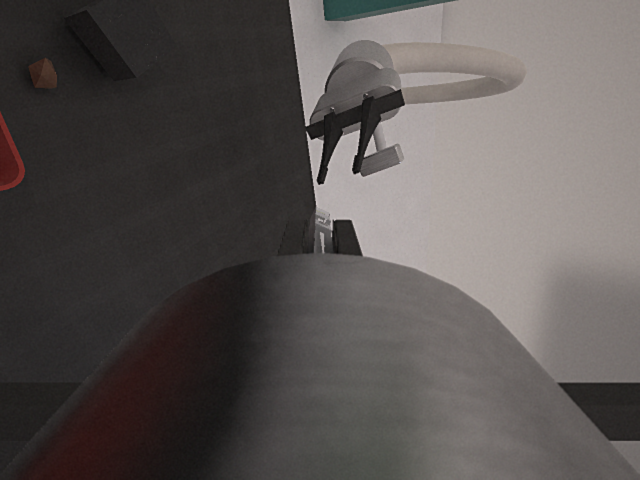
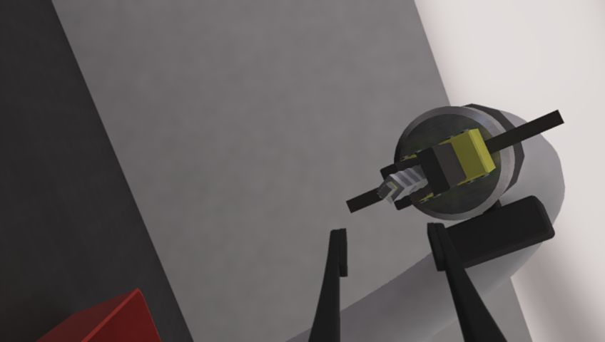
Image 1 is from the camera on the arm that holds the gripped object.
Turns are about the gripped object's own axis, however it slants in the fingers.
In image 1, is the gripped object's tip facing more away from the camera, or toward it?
Away
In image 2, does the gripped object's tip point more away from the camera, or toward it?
Toward
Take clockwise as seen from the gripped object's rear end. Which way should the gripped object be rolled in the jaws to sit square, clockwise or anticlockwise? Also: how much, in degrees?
Anticlockwise, 25°
